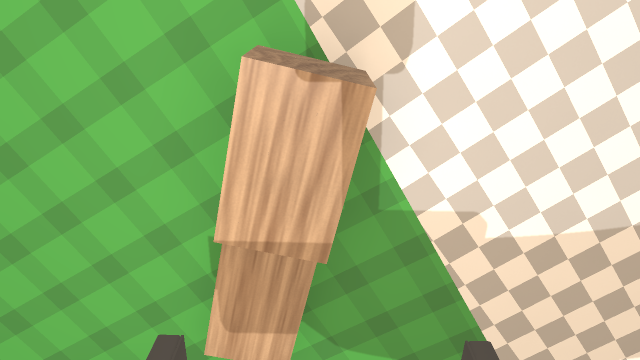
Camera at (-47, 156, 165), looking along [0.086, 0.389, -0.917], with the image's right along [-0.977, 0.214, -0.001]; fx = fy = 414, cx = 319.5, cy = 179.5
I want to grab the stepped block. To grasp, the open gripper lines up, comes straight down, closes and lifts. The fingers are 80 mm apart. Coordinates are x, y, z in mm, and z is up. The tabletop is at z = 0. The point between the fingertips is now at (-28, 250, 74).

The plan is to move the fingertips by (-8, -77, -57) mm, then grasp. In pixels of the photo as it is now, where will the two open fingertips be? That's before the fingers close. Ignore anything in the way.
(182, 59) and (413, 65)

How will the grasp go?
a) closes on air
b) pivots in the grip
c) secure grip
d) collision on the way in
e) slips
c

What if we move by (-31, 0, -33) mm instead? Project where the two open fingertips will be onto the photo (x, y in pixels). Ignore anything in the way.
(296, 269) and (518, 274)

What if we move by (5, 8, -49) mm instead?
(216, 278) and (411, 282)

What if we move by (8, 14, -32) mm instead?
(204, 319) and (415, 324)

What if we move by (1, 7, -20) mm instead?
(206, 325) and (440, 330)

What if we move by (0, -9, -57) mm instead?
(220, 229) and (415, 234)
